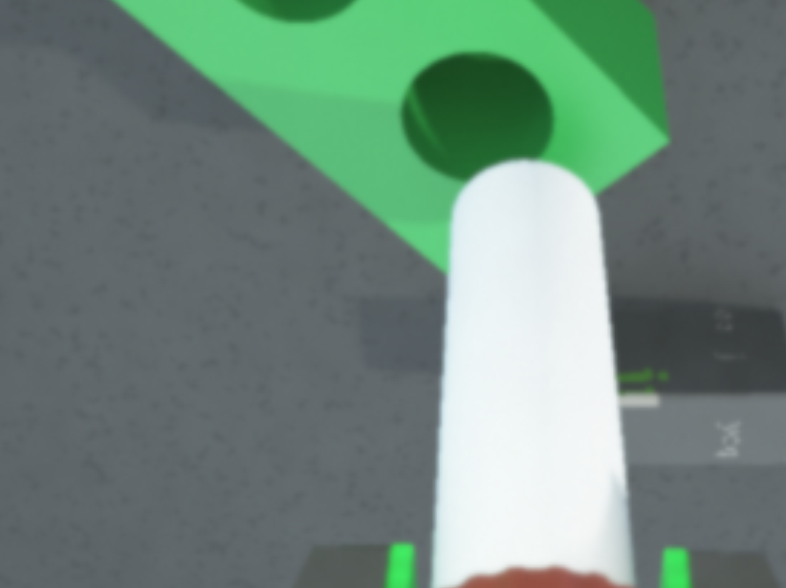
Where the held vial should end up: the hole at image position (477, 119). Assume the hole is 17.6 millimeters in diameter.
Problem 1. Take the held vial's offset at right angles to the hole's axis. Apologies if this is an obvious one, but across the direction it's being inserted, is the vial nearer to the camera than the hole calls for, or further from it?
further

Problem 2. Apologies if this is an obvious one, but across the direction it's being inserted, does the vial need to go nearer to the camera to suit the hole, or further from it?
nearer

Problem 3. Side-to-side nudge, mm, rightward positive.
-6.2 mm

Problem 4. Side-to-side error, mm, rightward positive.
6.2 mm

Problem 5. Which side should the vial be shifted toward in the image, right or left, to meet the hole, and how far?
Left, 6.2 mm

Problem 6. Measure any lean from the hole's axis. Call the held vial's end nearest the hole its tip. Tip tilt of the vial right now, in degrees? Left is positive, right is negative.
+2°

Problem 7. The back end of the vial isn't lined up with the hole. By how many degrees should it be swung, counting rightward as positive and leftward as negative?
-2°
